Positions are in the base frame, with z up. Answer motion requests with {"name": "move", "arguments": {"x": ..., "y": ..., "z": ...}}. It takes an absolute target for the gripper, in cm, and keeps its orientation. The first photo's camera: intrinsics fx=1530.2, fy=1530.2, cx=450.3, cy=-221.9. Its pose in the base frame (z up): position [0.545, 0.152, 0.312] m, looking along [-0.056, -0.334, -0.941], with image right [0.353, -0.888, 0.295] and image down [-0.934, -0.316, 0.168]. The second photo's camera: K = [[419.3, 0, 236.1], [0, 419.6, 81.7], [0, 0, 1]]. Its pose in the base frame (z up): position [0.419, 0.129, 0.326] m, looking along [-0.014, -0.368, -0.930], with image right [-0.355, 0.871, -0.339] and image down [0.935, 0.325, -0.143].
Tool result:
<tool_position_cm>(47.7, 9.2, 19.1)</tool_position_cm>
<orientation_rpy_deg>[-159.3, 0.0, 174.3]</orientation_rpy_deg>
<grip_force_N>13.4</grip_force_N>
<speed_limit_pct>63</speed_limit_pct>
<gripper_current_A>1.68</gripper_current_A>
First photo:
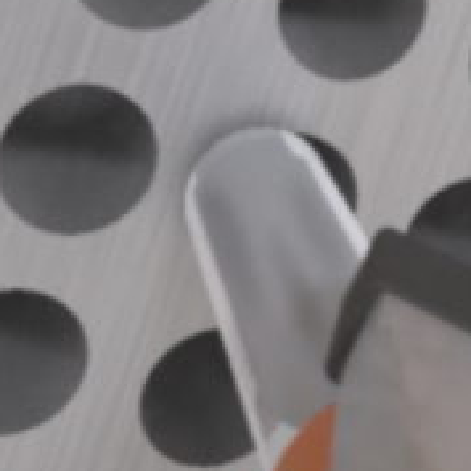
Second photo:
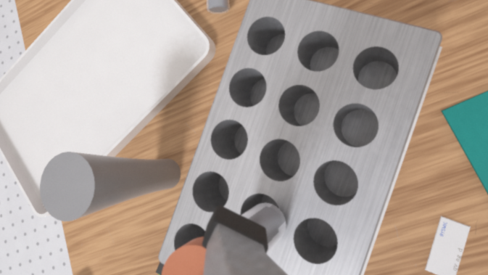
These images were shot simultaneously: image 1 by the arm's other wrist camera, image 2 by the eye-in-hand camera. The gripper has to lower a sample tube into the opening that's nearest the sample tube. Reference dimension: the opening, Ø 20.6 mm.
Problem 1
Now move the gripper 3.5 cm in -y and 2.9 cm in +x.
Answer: {"name": "move", "arguments": {"x": 50.6, "y": 5.7, "z": 19.1}}

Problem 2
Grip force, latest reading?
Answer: 13.4 N
